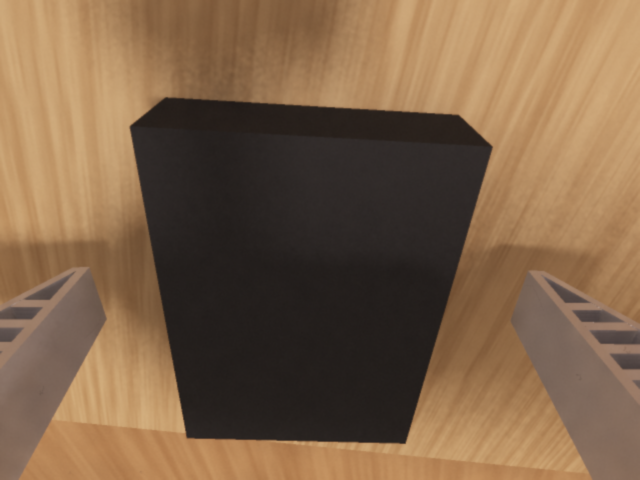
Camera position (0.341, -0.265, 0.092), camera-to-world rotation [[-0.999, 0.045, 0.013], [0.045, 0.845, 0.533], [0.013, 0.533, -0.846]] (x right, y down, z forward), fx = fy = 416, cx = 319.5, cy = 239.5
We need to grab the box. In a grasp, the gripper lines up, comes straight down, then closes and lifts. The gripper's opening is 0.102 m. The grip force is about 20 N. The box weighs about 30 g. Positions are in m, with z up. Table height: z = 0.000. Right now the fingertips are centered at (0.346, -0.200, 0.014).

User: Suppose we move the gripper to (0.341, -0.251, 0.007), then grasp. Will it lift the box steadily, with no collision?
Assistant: No.
